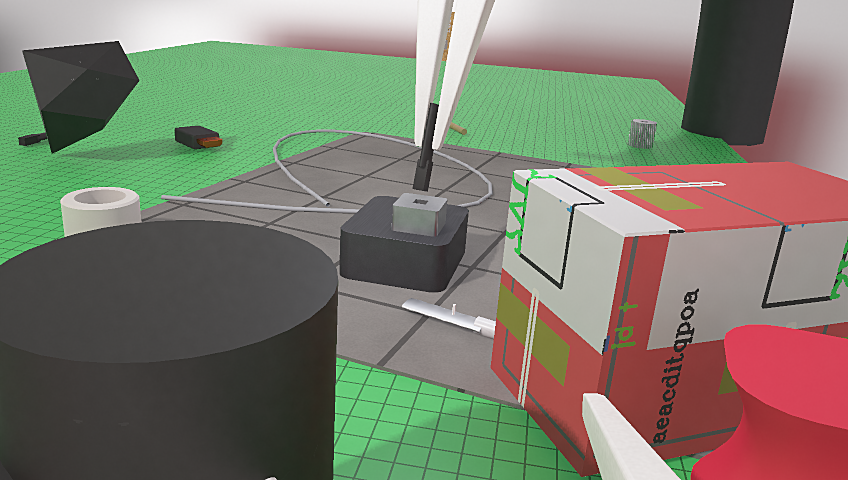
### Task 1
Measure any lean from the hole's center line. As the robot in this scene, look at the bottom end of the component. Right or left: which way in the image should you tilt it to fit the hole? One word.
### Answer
right

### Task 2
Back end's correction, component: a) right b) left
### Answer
b

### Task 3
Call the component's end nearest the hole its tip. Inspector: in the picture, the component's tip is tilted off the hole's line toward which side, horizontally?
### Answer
Left

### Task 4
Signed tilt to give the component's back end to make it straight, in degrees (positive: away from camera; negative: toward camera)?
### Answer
-17°

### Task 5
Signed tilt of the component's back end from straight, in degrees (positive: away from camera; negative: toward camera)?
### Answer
+17°

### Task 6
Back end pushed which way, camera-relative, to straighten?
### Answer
Toward the camera.

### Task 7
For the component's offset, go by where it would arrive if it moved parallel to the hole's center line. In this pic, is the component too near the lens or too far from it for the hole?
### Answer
Too far
